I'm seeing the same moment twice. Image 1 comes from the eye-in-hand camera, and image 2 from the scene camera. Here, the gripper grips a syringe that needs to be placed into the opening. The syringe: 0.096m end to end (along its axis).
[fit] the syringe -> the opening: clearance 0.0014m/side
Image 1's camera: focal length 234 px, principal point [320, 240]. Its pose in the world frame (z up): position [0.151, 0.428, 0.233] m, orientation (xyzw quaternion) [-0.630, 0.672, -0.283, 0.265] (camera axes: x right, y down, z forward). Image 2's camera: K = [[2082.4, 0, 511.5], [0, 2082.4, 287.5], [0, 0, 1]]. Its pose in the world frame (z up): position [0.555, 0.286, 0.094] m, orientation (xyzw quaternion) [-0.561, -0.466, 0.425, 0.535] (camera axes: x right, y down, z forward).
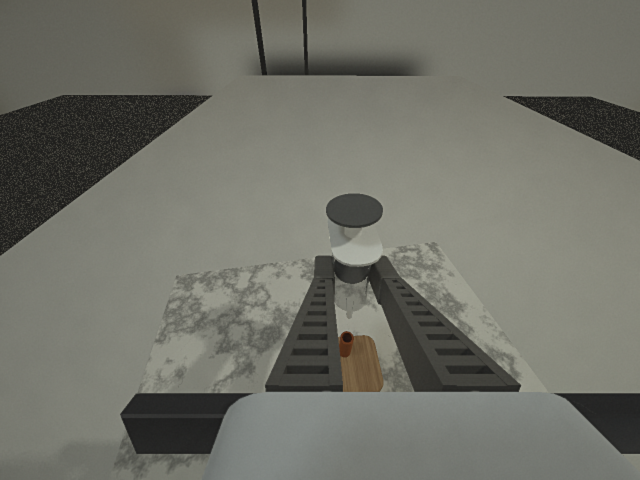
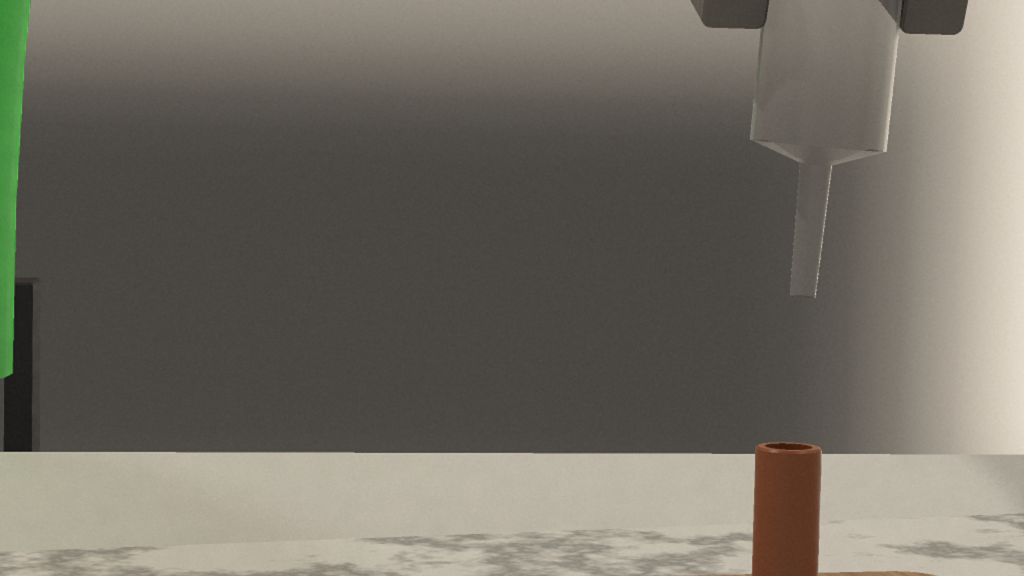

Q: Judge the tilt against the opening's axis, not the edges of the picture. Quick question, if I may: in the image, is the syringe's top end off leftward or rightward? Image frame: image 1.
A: It is off 4° leftward.
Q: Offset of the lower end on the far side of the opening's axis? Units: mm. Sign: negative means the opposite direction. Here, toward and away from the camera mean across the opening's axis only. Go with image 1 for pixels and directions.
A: 4.8
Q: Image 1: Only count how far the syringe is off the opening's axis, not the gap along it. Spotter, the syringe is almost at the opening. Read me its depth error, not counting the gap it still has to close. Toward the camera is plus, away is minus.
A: -4.8 mm
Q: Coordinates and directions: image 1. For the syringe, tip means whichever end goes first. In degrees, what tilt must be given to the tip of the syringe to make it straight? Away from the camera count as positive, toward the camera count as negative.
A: +2°
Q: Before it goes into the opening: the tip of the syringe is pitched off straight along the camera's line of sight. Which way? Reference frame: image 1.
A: Toward the lens
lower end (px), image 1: [349, 316]
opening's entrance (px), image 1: [347, 337]
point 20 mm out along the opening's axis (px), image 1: [349, 326]
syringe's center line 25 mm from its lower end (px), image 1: [350, 296]
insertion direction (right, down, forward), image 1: [0.00, 0.72, 0.70]
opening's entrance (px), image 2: [788, 446]
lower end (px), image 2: [802, 296]
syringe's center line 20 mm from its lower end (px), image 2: [814, 174]
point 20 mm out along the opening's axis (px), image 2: [792, 326]
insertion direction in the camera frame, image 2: [-0.02, 1.00, 0.07]
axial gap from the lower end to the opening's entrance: 25.4 mm
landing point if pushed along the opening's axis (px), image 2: [797, 450]
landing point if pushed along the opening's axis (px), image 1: [346, 331]
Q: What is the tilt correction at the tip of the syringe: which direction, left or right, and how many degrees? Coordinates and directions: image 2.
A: Right, 4°
